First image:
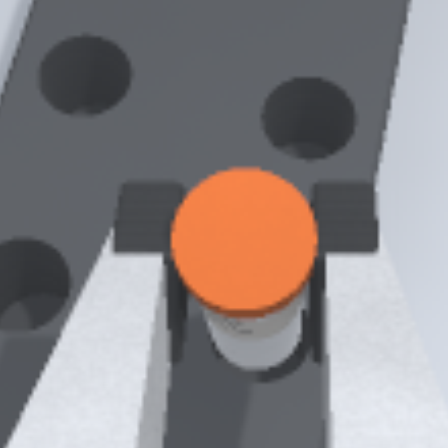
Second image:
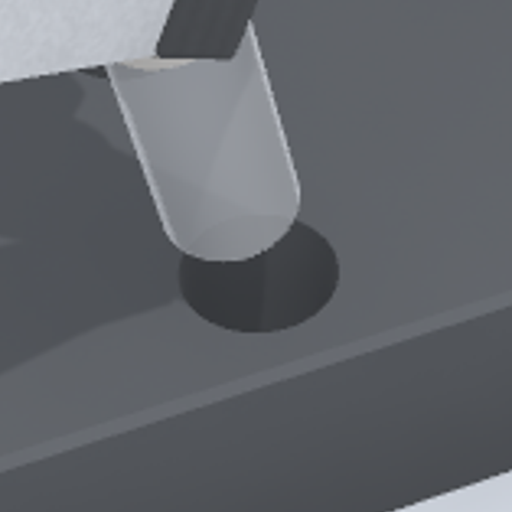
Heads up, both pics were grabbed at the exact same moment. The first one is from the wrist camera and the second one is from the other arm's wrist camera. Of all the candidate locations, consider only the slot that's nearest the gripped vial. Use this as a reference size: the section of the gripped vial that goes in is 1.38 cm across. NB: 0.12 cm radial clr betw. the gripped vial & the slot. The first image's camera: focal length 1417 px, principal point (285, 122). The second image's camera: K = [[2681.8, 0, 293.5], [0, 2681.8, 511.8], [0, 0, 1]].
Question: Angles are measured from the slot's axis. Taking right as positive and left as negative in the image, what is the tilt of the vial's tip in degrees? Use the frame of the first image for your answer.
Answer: 2°
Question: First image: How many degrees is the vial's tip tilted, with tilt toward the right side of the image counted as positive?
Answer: 2°
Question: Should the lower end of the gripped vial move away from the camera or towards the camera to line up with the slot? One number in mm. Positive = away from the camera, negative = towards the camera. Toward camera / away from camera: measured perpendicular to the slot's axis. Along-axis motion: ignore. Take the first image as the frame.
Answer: 2.0
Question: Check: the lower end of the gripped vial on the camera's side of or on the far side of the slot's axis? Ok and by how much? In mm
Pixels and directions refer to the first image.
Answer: 2.0 mm to the camera's side
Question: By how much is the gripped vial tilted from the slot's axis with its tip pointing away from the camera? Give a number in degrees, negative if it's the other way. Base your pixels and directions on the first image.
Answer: 10
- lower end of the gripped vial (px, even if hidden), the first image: (256, 324)
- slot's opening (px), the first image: (261, 333)
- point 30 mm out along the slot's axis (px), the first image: (263, 260)
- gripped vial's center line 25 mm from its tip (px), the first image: (252, 293)
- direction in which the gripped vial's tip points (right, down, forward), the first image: [0.01, 0.31, 0.95]
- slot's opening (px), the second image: (258, 272)
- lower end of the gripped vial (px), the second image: (233, 211)
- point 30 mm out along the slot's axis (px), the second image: (245, 49)
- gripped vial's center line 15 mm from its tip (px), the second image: (199, 109)
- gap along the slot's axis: 9.2 mm
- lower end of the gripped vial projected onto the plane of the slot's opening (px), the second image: (237, 275)
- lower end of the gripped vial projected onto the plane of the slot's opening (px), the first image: (256, 344)
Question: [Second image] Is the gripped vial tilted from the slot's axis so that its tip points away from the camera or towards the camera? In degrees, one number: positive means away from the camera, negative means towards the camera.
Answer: 4
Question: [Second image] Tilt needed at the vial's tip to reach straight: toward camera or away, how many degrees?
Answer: Toward, 4°
